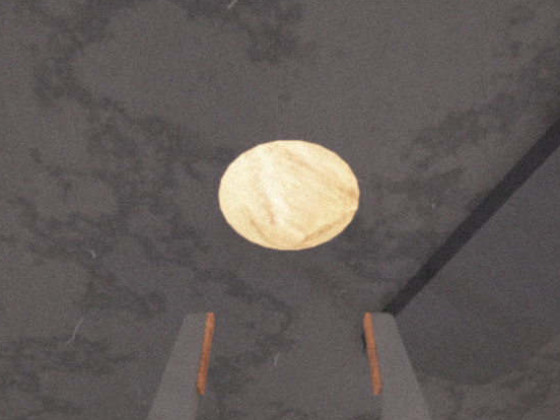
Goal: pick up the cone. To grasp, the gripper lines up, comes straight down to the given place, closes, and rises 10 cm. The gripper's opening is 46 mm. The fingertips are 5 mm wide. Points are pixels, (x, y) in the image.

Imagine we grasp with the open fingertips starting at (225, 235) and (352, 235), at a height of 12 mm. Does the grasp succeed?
No.
